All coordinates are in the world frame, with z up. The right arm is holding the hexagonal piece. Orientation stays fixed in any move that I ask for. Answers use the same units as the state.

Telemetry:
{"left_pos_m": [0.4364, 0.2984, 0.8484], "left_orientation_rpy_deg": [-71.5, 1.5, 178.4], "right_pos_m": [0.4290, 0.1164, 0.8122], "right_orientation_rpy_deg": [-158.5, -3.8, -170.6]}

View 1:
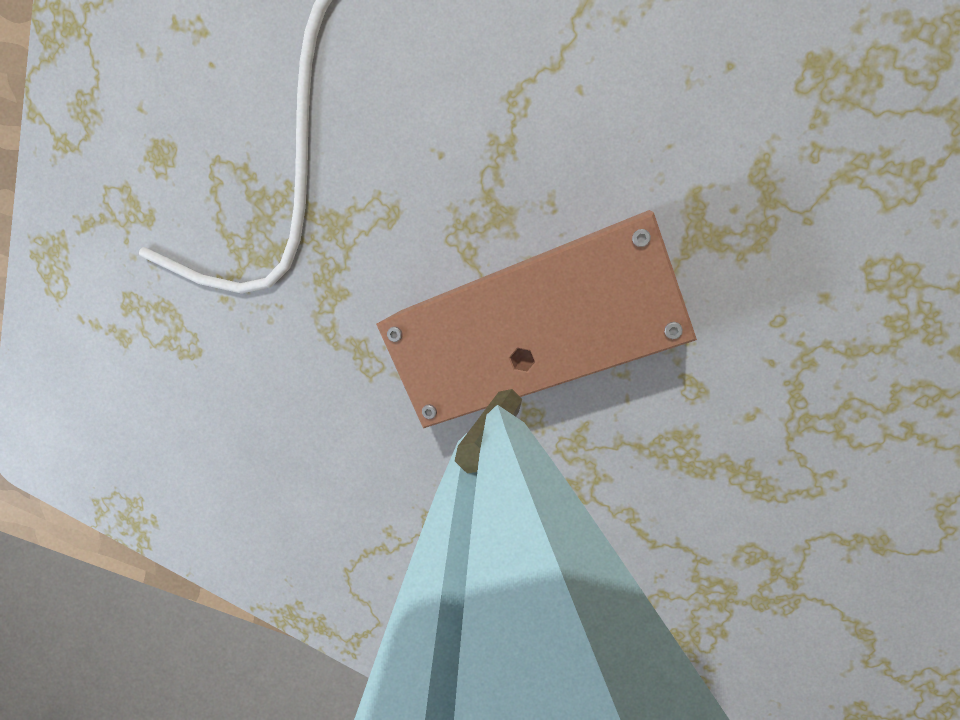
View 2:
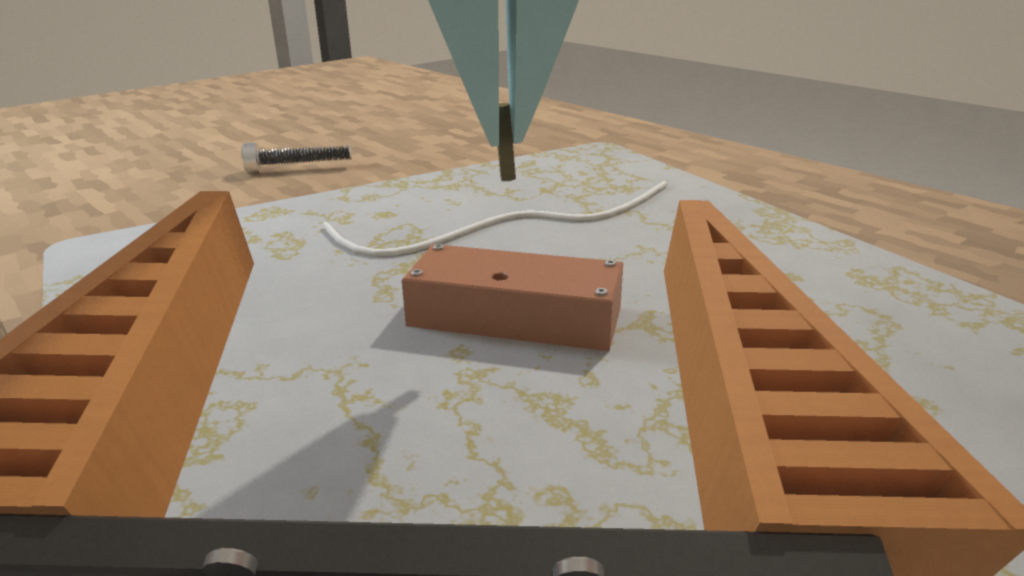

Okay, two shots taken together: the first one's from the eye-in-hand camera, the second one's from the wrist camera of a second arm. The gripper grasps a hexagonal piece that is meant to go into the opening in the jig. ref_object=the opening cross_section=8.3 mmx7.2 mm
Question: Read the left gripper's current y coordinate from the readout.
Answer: 0.2984
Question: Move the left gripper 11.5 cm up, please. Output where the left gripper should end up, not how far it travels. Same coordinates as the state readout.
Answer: [0.4364, 0.2984, 0.9634]
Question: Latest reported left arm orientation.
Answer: [-71.5, 1.5, 178.4]
